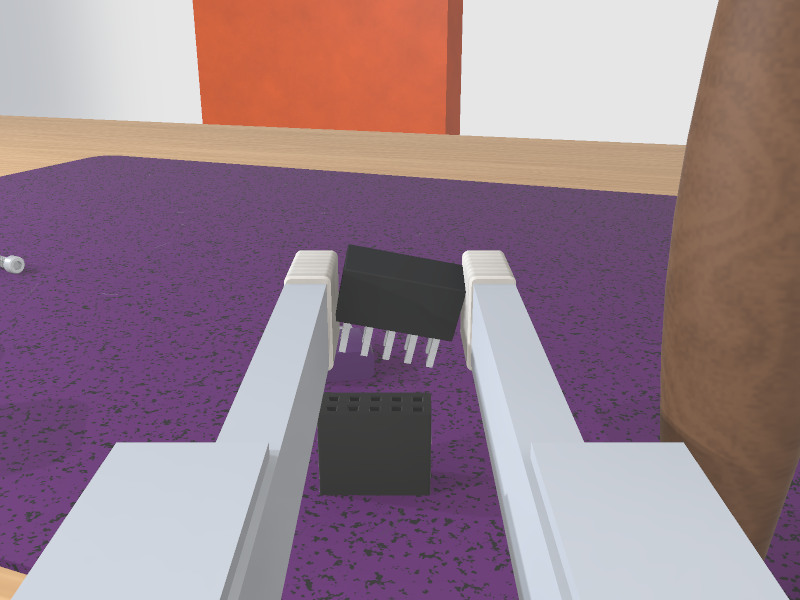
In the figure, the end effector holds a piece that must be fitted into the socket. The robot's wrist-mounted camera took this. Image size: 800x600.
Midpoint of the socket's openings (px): (375, 403)
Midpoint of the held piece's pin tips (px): (386, 351)
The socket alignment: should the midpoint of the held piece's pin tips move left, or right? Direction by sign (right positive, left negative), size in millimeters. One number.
-3
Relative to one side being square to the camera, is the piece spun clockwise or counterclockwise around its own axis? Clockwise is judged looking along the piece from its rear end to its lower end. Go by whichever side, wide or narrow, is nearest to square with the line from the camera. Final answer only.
Counterclockwise
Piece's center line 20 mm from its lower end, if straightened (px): (385, 268)
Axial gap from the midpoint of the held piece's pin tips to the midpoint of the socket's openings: 13 mm
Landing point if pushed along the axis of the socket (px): (386, 402)
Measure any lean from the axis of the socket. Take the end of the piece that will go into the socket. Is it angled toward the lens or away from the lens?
Away from the lens
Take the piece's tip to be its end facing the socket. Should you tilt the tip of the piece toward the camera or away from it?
toward
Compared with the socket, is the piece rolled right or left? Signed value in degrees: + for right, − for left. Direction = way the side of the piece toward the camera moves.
+1
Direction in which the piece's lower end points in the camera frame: [-0.20, 0.82, 0.54]
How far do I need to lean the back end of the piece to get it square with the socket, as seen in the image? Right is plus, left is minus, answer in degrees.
-11°
